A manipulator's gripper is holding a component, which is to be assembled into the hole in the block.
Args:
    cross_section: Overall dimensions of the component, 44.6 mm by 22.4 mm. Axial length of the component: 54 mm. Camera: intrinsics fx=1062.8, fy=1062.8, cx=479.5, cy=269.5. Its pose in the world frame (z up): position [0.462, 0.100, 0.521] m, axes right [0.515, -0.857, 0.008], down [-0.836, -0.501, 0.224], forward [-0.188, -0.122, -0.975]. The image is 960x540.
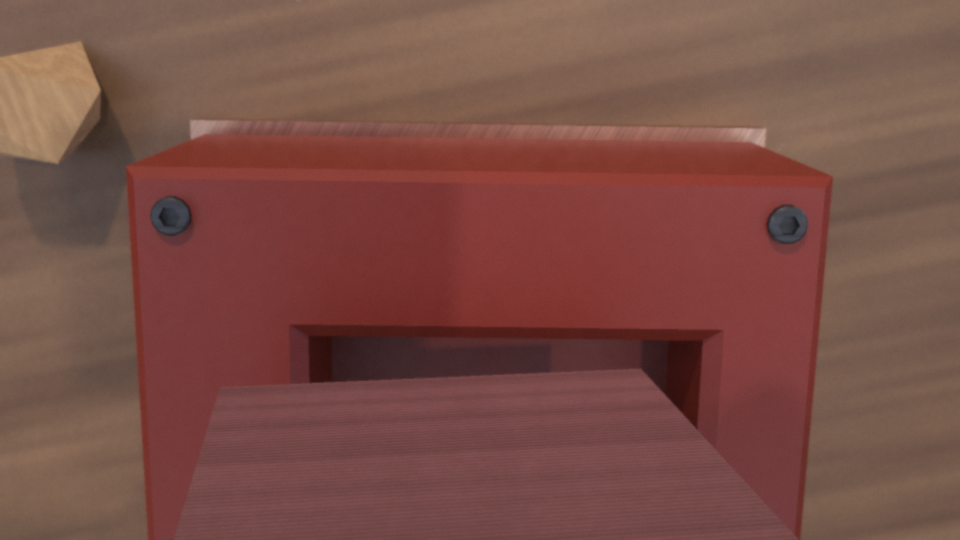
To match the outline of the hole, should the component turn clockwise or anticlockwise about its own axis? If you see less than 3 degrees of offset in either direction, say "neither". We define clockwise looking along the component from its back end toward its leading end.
neither
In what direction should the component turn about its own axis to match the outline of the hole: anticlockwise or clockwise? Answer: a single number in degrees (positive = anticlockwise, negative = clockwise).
-1
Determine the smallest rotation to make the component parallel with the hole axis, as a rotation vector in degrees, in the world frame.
[-6, -4, 0]
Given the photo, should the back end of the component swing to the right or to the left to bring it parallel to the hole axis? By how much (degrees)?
left, 8 degrees
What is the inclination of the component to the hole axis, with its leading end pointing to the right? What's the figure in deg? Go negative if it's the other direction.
-8
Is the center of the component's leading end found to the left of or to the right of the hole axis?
left
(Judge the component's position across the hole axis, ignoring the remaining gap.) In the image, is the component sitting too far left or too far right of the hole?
Left
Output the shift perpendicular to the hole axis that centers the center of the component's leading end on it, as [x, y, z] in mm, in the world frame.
[1.4, -8.3, 0.0]
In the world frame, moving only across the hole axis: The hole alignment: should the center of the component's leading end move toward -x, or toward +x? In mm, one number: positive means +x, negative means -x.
1.4
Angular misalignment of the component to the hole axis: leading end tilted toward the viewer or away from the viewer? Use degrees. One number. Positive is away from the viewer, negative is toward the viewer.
0
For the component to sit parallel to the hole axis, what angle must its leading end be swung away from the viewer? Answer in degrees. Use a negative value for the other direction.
0
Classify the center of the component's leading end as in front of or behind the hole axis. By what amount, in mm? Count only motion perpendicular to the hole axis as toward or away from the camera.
in front, 3.0 mm
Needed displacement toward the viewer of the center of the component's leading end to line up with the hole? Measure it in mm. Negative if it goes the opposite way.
-3.0
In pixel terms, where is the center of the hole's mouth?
[504, 444]
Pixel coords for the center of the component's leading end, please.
[436, 475]
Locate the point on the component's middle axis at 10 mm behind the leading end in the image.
[446, 516]
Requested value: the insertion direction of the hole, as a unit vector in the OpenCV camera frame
[-0.01, -0.22, 0.97]
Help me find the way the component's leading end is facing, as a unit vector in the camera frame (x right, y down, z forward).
[-0.14, -0.22, 0.97]
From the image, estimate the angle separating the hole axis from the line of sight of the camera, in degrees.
22 degrees
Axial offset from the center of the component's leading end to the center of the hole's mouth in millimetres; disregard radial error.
16.0 mm
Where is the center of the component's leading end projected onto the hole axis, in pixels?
[508, 501]
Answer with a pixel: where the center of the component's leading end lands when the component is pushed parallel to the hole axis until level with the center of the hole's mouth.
[440, 421]
